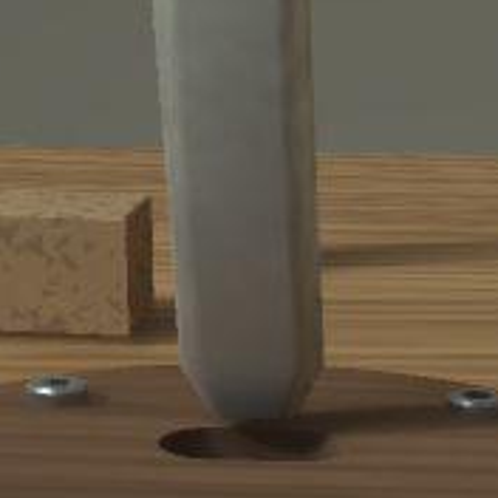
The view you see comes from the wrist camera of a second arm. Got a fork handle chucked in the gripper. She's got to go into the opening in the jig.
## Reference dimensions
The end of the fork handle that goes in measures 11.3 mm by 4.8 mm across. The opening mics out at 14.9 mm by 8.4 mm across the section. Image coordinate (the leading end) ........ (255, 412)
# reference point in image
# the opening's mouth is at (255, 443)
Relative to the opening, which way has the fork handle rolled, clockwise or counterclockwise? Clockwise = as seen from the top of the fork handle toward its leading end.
Clockwise
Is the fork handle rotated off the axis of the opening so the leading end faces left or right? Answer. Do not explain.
Right
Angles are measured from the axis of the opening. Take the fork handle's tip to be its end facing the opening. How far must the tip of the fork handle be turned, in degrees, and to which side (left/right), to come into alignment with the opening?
3 degrees, left
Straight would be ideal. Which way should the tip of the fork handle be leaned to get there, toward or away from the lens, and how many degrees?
Toward the lens, 2°
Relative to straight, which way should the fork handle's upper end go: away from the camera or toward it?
Its upper end should go away from the camera.
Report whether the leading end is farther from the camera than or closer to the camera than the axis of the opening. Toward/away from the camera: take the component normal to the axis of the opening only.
Farther
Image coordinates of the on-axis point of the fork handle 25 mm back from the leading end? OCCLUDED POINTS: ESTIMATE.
(236, 88)
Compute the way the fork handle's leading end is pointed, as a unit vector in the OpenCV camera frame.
[0.01, 0.92, 0.40]
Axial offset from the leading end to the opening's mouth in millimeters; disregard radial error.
1.3 mm
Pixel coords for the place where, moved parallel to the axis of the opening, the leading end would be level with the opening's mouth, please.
(255, 428)
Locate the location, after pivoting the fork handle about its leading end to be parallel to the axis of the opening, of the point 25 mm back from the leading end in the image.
(255, 87)
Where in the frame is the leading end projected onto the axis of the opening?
(255, 428)
